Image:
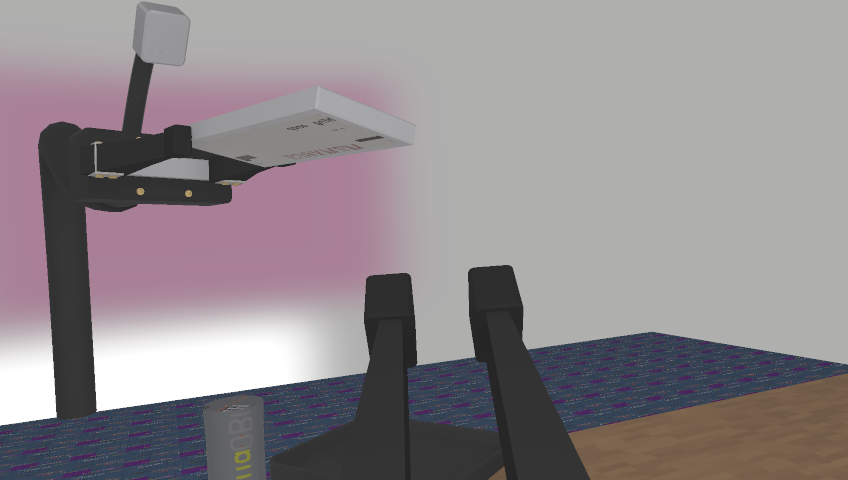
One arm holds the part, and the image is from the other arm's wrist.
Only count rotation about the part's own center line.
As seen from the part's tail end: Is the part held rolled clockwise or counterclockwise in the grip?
Counterclockwise

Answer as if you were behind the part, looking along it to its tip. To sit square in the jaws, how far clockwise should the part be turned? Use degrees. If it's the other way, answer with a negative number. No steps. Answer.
10

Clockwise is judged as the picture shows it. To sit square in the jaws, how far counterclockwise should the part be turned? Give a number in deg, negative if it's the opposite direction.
10

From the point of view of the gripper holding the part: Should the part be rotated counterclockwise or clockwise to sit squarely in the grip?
Clockwise
